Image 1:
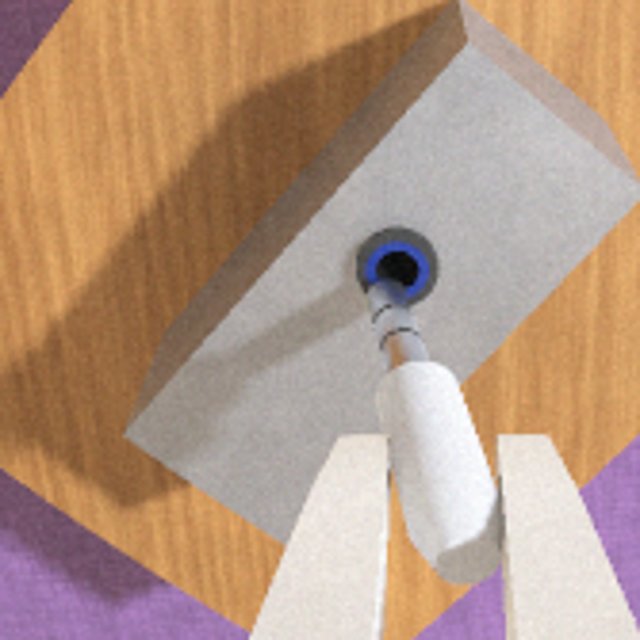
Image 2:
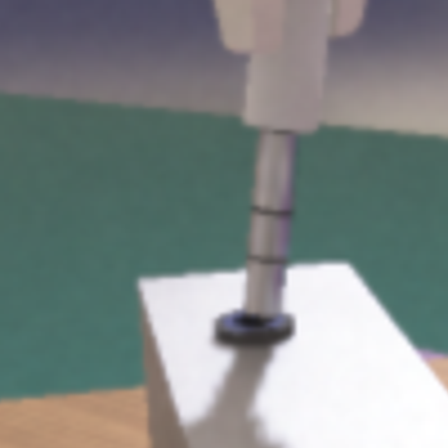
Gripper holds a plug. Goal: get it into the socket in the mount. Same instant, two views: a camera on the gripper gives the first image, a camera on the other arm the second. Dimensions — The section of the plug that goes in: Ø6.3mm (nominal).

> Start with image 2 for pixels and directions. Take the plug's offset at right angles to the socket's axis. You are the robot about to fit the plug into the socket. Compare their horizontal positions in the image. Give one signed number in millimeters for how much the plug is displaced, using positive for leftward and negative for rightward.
-1 mm

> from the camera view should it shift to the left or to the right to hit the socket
to the left

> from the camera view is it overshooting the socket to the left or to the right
to the right

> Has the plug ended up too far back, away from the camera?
No

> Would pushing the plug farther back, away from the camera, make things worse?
No

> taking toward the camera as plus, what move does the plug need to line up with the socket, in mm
-4 mm

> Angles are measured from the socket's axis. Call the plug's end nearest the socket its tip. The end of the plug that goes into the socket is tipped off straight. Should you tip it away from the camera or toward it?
away

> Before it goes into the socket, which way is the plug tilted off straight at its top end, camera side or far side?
Far side

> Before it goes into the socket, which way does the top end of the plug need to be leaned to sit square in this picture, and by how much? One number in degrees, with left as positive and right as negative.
8°

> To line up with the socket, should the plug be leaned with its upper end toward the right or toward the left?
Its upper end should be leaned toward the left.
